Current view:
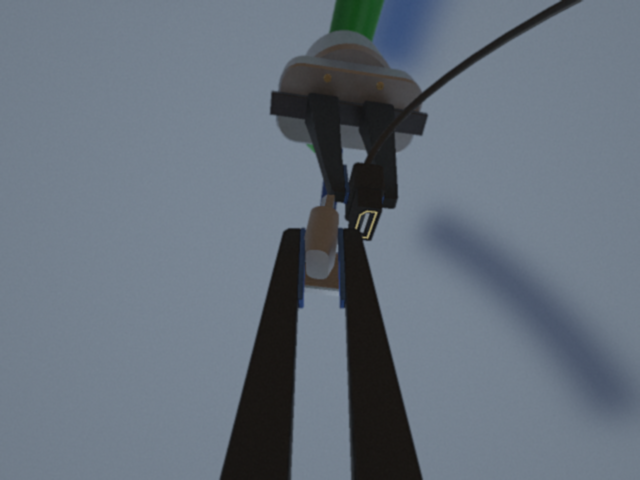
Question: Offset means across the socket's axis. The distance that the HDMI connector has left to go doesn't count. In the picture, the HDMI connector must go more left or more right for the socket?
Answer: More right

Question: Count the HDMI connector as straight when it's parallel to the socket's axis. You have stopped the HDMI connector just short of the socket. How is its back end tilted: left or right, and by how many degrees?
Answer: Left, 6°

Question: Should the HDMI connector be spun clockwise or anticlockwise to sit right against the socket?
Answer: clockwise

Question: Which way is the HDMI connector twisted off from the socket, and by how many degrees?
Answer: Counterclockwise, 8°

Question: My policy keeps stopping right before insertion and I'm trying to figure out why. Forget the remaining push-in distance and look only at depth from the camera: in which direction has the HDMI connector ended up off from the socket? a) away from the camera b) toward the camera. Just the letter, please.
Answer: b

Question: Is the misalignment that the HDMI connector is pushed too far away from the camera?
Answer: No

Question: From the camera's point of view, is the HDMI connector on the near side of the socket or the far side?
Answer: The near side.
